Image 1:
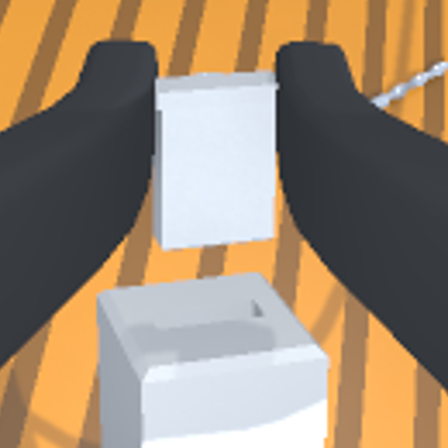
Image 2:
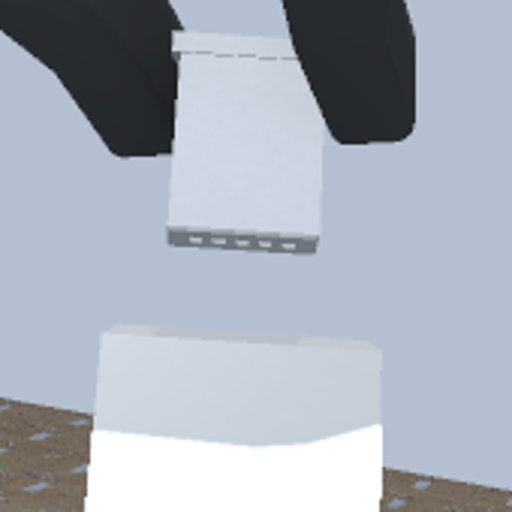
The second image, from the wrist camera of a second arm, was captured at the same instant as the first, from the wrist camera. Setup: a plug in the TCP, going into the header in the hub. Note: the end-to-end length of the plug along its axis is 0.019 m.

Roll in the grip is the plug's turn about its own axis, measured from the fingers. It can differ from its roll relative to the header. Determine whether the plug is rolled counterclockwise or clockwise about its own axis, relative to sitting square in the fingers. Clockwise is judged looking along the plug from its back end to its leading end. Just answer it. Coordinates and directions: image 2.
Counterclockwise
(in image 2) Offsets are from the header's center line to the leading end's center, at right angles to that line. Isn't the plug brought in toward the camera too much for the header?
Yes
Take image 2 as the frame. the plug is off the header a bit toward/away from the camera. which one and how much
toward, 2.5 mm
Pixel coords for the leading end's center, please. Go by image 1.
(212, 238)
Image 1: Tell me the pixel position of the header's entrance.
(206, 313)
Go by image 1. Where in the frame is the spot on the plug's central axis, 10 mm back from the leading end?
(214, 156)
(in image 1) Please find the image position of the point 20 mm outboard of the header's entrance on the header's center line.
(207, 155)
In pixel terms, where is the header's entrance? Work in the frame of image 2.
(234, 373)
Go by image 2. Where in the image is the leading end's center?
(242, 242)
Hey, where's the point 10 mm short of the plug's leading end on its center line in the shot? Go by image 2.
(248, 136)
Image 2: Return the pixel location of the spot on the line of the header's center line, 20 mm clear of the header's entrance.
(245, 157)
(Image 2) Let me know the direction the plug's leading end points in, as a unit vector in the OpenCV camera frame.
[-0.04, 0.90, -0.44]
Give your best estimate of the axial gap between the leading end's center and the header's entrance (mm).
10.8
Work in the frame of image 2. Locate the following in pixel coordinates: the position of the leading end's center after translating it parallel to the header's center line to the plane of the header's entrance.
(235, 364)
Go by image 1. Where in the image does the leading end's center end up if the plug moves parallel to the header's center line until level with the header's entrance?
(212, 323)
